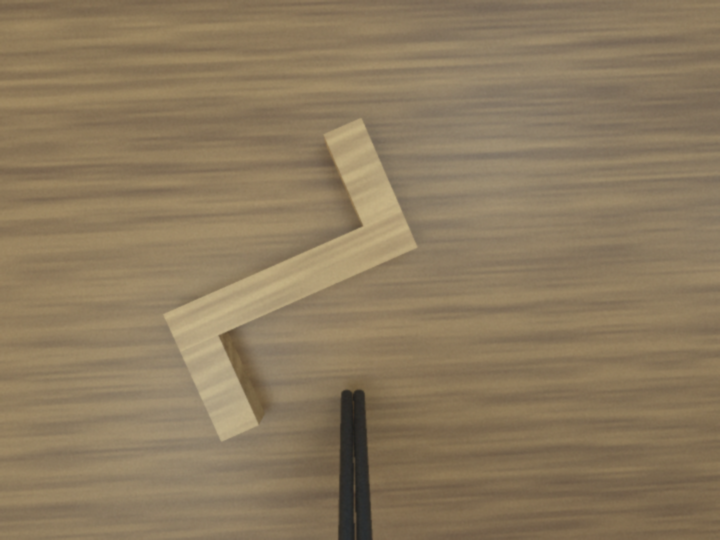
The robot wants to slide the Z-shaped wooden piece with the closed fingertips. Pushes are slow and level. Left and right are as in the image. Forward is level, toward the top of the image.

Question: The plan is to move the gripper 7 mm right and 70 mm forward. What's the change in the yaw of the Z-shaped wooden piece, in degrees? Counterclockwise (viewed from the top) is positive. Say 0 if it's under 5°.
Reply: 20

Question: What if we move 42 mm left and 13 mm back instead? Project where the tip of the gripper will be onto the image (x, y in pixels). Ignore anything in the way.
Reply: (237, 445)
